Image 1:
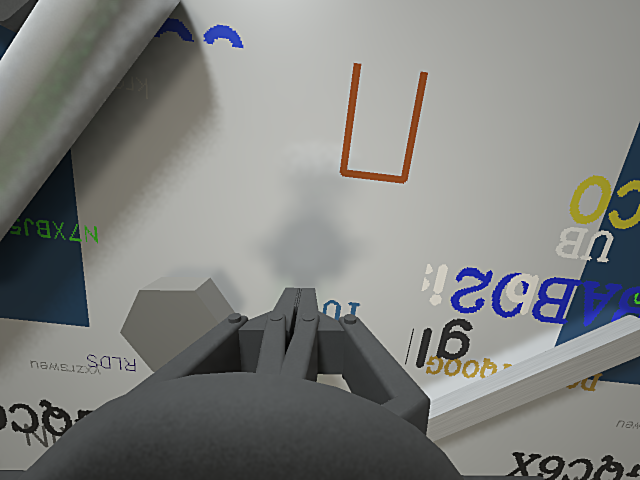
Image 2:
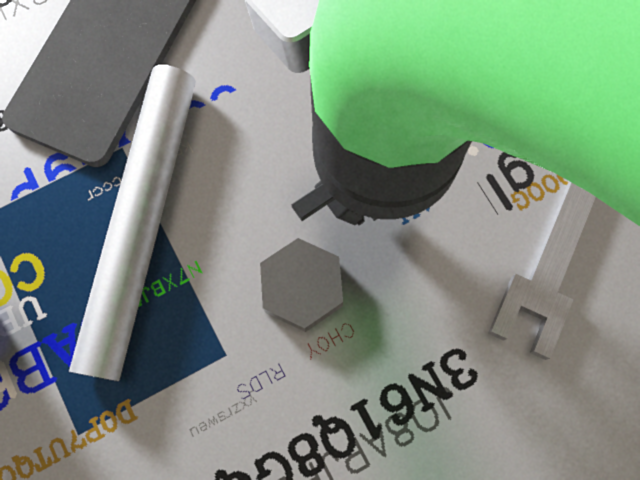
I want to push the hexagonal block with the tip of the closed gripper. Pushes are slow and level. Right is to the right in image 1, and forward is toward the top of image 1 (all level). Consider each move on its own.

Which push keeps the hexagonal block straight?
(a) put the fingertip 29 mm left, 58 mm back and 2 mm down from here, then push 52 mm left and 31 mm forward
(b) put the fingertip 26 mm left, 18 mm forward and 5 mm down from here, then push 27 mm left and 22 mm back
(b)

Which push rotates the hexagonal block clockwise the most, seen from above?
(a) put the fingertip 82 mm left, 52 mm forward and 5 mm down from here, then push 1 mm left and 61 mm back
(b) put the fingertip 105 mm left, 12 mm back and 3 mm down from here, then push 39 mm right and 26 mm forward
(b)

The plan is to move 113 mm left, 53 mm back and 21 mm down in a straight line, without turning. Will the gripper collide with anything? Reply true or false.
true

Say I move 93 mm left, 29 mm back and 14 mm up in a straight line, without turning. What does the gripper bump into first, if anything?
Nothing

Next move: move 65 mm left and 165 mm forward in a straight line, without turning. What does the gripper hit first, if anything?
The steel rod

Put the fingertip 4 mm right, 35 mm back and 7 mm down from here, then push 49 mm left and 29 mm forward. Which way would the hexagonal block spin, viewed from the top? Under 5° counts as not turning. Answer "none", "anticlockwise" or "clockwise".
anticlockwise

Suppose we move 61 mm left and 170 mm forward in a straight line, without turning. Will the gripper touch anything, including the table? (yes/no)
yes

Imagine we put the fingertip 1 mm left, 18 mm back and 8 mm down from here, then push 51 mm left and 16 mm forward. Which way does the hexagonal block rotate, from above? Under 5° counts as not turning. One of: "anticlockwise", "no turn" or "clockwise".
anticlockwise

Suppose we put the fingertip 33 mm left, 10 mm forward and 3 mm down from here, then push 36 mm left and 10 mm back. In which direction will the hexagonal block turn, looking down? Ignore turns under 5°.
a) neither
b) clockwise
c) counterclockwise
c

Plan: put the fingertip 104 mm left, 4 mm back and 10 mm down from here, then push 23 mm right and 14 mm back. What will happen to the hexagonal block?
It slides, and turns counterclockwise by about 25° (seen from above).

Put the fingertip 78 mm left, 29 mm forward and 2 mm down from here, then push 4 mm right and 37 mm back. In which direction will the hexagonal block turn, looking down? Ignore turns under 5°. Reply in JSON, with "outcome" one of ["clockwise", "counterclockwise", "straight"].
{"outcome": "counterclockwise"}

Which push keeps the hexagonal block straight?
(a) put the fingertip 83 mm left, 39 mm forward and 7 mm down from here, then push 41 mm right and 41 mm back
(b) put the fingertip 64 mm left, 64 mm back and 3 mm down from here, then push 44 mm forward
(b)
